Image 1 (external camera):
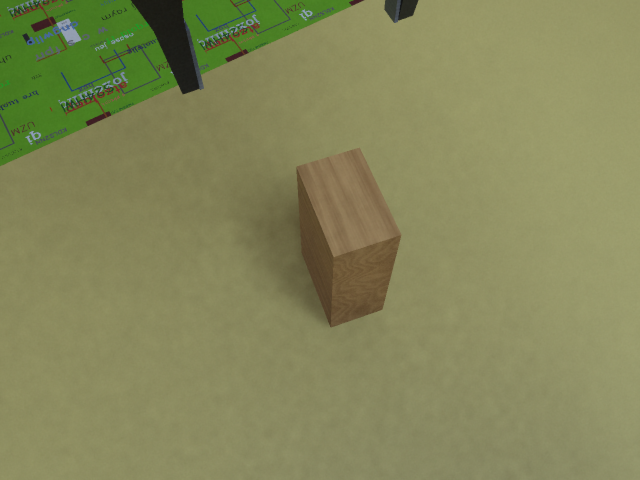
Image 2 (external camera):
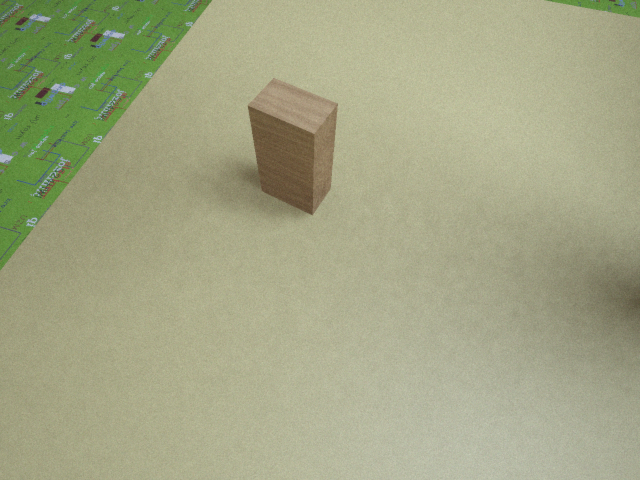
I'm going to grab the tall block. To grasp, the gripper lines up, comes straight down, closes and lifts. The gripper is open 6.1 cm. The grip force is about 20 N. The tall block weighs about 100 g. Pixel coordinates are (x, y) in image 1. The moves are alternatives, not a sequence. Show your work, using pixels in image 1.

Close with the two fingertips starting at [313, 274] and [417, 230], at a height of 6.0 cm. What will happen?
Way in: clear.
The fingers overlap it by 3.7 cm from their tips.
Width at the pads: 3.3 cm
Once gripped, the pads press on it head-on.
Weight: about 100 g
Center of mass: [343, 245], 1.4 cm horizontally from the middle of where it's gripped
The pads can hold that.
Answer: It's held firmly, and lifts cleanly.

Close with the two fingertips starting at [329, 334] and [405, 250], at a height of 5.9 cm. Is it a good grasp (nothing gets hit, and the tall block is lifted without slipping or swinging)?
Way in: clear.
The fingers overlap it by 3.7 cm from their tips.
They meet a corner or a slope.
That's too steep for friction to hold.
Answer: No.

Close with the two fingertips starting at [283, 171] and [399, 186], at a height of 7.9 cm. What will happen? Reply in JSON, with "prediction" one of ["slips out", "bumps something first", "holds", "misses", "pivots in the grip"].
Way in: clear.
The fingers overlap it by 1.8 cm from their tips.
They meet a corner or a slope.
That's too steep for friction to hold.
Answer: {"prediction": "slips out"}

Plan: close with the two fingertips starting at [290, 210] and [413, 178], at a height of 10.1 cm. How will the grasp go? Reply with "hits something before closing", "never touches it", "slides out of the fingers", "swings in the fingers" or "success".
Way in: clear.
Between the pads: nothing. They close 0.4 cm short of it.
Answer: never touches it

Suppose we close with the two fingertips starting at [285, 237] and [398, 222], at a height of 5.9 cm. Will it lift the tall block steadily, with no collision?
Way in: clear.
The fingers overlap it by 3.8 cm from their tips.
Width at the pads: 3.5 cm
Once gripped, the pads press on it about 10° from head-on.
Weight: about 100 g
Center of mass: [343, 245], 0.4 cm horizontally from the middle of where it's gripped
The pads can hold that.
Answer: Yes
